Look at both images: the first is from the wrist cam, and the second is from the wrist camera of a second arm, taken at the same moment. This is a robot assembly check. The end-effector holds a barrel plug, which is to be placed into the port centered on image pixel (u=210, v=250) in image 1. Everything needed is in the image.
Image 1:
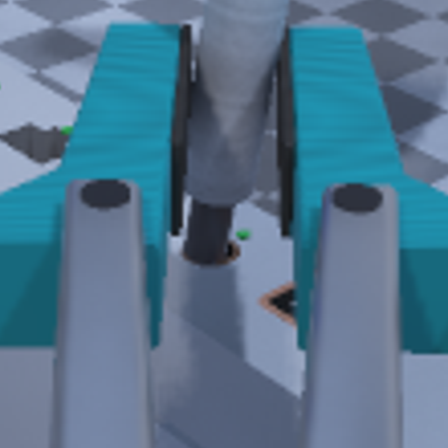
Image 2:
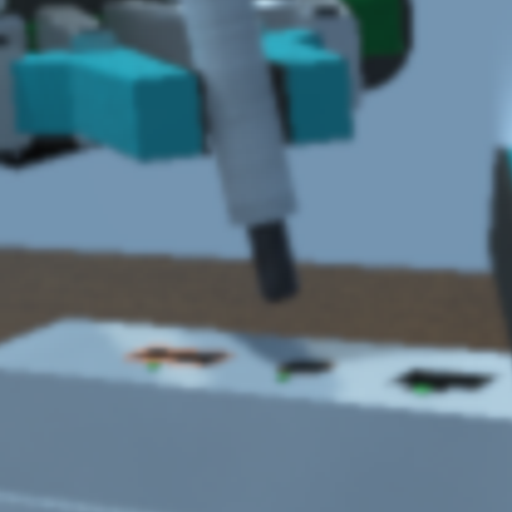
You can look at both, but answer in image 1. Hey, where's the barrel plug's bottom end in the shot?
(204,255)
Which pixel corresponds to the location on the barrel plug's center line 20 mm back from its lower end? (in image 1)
(226,120)
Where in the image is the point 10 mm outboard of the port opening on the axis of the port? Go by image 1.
(211,184)
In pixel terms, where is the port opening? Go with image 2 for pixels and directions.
(306,367)
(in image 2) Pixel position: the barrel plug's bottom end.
(282,299)
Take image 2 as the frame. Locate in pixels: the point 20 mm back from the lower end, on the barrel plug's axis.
(250,152)
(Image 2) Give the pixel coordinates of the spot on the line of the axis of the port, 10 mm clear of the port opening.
(301,290)
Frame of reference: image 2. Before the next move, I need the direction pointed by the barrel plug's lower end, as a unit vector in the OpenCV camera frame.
[0.21, 0.97, 0.07]
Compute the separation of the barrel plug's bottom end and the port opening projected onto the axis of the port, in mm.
6.5
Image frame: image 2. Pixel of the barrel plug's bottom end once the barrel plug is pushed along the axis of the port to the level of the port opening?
(285,347)
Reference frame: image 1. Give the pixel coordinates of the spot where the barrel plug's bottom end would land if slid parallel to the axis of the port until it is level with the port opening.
(203,300)
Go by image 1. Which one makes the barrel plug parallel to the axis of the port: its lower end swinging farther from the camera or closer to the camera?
closer
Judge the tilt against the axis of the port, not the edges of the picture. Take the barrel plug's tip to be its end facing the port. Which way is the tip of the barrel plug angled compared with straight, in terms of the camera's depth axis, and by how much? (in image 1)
Away from the camera, 6°
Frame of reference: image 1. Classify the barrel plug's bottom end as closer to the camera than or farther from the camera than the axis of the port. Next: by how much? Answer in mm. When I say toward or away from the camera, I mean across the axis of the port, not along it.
11.7 mm closer
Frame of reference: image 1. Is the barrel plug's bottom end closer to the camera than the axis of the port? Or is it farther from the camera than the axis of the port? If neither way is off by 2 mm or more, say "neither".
closer
